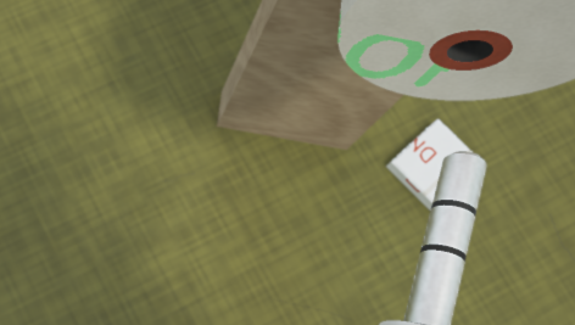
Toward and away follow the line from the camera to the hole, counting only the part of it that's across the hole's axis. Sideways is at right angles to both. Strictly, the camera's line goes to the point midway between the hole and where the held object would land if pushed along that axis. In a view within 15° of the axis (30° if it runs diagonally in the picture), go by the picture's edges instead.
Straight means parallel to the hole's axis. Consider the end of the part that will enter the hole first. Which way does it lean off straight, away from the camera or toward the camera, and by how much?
Away from the camera, 5.1°

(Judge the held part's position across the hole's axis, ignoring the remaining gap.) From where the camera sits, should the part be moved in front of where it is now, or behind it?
behind

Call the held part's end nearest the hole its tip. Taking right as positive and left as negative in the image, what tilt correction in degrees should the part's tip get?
-8.5°

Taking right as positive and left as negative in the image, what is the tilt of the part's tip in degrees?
8.5°

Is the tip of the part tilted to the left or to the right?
The tip is tilted to the right.
